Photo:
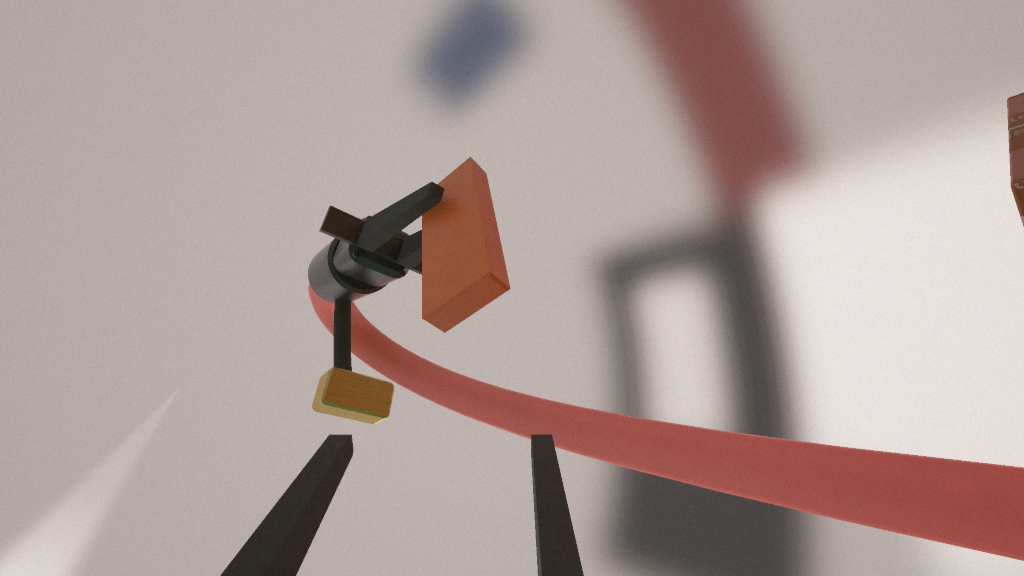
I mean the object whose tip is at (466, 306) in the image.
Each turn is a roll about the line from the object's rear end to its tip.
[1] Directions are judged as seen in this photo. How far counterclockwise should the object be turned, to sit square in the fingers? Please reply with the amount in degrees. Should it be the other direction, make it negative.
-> 14
